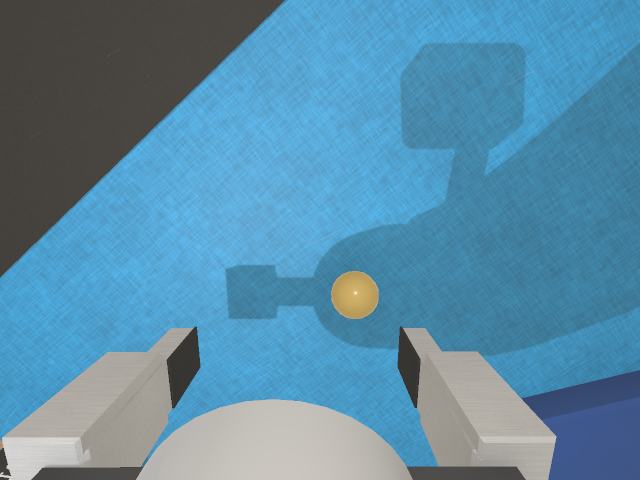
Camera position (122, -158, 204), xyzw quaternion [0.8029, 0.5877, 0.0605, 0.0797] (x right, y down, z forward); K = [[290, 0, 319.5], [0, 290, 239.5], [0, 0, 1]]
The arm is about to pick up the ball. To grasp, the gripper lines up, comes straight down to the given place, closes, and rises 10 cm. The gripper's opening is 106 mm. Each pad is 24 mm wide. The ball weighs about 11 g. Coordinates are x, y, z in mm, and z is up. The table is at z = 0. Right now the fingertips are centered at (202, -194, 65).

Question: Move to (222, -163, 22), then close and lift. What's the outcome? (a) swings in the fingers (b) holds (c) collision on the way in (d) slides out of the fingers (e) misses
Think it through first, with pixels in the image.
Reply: Open fingertips: (278, 325) and (433, 325)
Their height above the table: 22 mm
Way in: clear.
The fingers overlap it by 8 mm from their tips.
They meet a corner or a slope.
That's too steep for friction to hold.
Answer: d

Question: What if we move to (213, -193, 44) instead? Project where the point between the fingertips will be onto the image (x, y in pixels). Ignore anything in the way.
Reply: (308, 344)

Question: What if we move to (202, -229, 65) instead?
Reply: (237, 364)
